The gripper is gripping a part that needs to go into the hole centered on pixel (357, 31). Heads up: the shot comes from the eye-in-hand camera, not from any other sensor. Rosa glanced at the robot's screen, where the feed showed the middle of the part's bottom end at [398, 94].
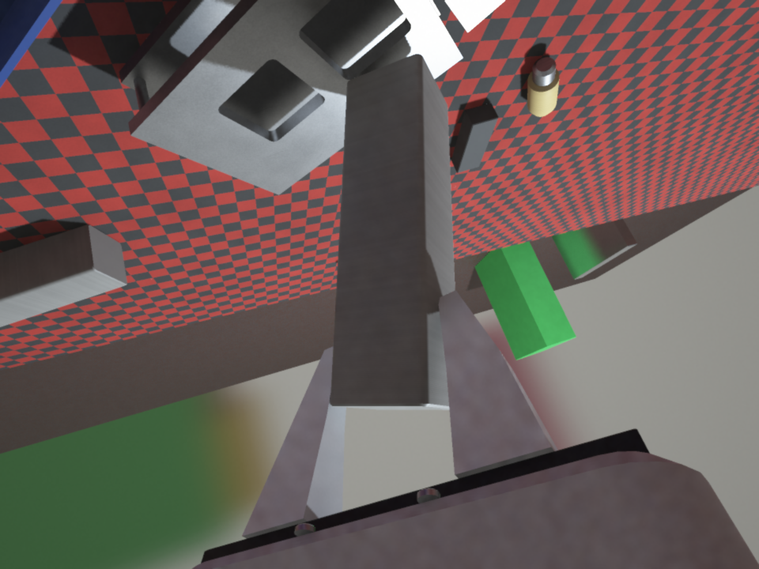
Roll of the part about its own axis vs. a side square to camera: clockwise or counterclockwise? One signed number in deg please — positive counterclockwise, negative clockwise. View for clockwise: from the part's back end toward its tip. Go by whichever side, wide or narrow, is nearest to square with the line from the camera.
25
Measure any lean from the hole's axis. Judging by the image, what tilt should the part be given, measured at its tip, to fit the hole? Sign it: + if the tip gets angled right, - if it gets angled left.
-19°
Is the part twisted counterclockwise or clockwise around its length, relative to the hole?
clockwise
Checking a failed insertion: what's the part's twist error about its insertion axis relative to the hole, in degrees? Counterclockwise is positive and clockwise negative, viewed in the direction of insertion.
-5°
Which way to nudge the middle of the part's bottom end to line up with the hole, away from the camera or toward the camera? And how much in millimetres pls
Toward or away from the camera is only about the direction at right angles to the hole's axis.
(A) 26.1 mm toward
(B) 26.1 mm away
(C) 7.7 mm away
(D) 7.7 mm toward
A
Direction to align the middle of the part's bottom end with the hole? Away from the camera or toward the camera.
toward
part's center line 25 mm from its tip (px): [398, 140]
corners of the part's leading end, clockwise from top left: [347, 81], [419, 52], [447, 106], [382, 128]
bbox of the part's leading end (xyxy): [347, 52, 447, 128]
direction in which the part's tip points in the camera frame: [0.02, -0.95, 0.31]
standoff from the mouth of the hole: 16.3 mm
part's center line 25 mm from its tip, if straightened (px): [418, 137]
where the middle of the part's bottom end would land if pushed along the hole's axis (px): [387, 68]
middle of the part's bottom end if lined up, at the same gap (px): [370, 60]
